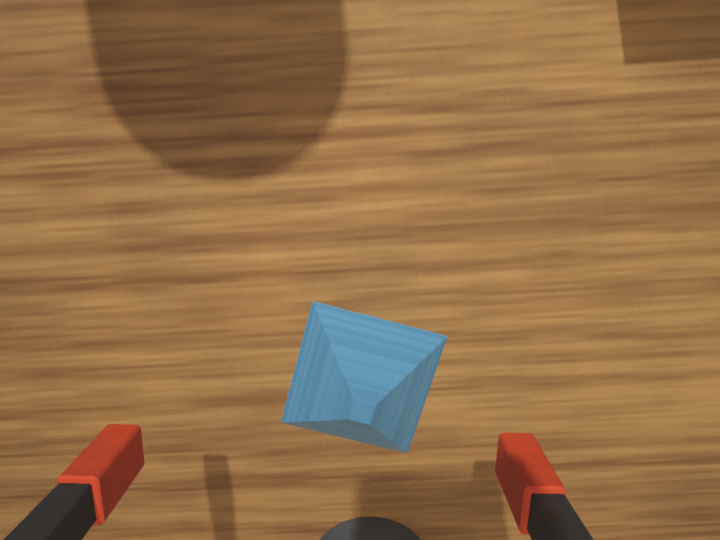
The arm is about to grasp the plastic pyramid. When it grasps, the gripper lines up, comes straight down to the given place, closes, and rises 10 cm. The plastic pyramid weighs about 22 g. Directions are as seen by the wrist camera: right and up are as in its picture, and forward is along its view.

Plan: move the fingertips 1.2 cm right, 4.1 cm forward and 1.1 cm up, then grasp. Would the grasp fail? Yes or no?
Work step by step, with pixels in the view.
Open fingertips: (229, 371) and (496, 377)
Their height above the table: 1.4 cm
Way in: clear.
The fingers overlap it by 0.9 cm from their tips.
They meet a corner or a slope.
That's too steep for friction to hold.
Answer: Yes

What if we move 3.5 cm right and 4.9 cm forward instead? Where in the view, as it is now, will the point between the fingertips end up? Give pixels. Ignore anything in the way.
(424, 398)

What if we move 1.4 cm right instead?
(370, 449)

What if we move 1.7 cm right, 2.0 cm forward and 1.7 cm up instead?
(380, 369)

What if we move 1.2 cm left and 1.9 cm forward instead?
(287, 425)

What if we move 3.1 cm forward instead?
(327, 414)

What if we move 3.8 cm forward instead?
(329, 407)

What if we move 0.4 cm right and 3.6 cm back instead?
(323, 521)

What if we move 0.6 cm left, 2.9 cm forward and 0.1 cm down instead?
(309, 417)
